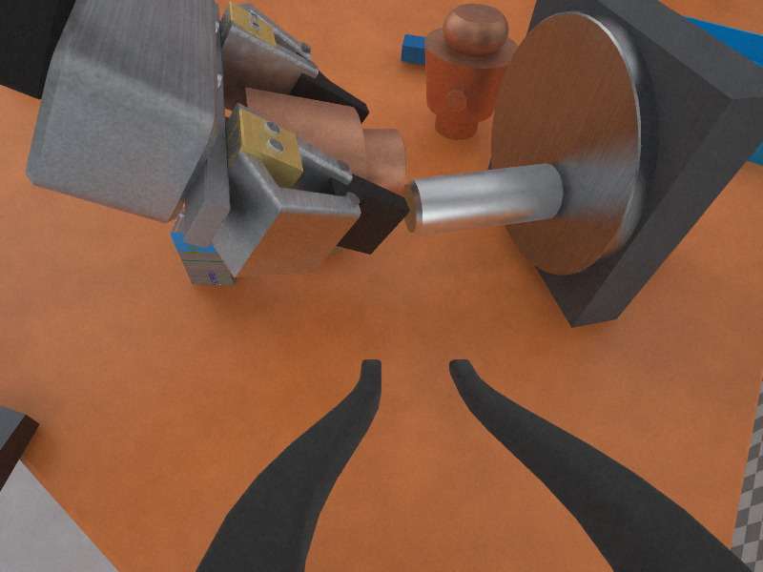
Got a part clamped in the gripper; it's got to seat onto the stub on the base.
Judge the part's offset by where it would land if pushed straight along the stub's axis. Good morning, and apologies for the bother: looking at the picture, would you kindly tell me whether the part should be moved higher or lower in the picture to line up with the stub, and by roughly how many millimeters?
Lower, by 17.6 mm
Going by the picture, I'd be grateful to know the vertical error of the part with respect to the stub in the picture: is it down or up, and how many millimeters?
Up, 17.6 mm
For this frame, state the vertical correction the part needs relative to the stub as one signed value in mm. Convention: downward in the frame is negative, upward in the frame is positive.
-17.6 mm
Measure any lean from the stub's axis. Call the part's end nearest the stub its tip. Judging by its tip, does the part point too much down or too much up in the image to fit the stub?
down
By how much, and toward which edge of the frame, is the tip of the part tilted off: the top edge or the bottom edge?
4° toward the bottom edge
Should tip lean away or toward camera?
toward
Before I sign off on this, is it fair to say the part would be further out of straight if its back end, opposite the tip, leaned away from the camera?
No
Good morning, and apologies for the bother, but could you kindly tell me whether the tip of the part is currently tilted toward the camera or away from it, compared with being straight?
Away
